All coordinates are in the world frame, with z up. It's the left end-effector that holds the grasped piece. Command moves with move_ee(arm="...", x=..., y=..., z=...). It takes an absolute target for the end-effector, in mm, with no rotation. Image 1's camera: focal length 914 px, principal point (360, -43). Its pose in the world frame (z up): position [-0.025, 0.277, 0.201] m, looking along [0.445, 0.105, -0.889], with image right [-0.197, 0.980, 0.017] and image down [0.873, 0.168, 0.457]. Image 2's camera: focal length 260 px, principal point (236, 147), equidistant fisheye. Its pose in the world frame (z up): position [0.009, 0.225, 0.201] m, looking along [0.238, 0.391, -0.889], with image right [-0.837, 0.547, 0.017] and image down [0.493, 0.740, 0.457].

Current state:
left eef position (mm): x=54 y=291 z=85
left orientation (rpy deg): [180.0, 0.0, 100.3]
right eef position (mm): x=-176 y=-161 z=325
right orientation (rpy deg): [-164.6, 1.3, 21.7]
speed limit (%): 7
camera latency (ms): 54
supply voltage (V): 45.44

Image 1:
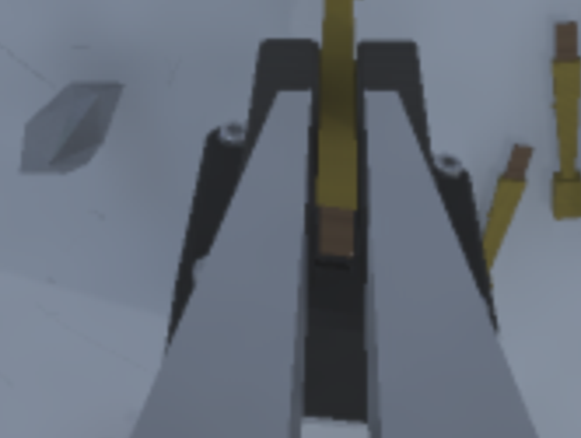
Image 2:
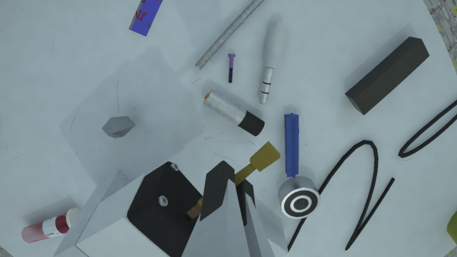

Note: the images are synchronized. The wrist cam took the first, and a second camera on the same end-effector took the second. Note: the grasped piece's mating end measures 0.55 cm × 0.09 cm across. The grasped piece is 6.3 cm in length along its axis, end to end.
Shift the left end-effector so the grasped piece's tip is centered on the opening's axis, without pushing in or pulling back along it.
move_ee(arm="left", x=54, y=291, z=85)
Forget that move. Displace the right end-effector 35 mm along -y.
move_ee(arm="right", x=-176, y=-196, z=325)
